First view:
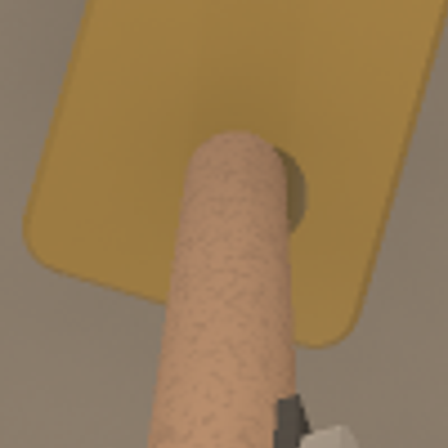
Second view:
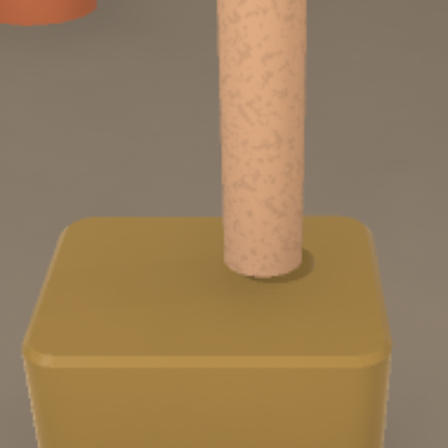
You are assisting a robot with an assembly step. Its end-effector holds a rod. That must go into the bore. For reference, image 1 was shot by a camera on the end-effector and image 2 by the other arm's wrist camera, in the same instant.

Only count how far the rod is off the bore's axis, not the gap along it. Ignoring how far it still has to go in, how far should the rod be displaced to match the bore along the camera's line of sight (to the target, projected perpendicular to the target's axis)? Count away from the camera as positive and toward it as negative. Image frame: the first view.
+2.2 mm
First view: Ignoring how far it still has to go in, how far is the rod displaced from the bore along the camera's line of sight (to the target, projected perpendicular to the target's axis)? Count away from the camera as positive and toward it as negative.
-2.2 mm
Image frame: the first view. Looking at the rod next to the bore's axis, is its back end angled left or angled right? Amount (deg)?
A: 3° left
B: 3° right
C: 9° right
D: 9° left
B
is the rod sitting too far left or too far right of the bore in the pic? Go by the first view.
too far left
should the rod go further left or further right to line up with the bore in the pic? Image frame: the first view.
further right
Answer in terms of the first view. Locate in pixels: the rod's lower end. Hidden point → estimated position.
(235, 181)
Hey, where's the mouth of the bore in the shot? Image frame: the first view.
(255, 195)
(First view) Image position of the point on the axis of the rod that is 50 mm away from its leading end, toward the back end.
(224, 420)
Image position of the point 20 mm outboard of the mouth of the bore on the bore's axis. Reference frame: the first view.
(245, 268)
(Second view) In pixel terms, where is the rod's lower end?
(263, 258)
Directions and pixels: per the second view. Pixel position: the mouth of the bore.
(274, 262)
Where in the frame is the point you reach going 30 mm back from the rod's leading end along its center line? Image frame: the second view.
(262, 68)
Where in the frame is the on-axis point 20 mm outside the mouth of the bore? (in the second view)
(275, 146)
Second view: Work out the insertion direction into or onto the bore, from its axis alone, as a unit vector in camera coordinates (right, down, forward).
[0.02, 0.82, 0.57]
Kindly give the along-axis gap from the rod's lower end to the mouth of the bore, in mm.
2.4 mm
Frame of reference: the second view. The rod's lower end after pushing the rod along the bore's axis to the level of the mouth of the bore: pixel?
(263, 271)
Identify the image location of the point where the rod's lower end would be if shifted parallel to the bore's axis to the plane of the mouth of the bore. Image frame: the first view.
(236, 174)
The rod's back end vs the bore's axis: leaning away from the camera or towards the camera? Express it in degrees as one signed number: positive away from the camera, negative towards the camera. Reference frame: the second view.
3
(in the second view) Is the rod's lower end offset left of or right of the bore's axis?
Left
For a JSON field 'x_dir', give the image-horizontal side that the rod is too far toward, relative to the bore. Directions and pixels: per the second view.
left
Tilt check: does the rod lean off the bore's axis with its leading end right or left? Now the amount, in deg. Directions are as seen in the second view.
0°
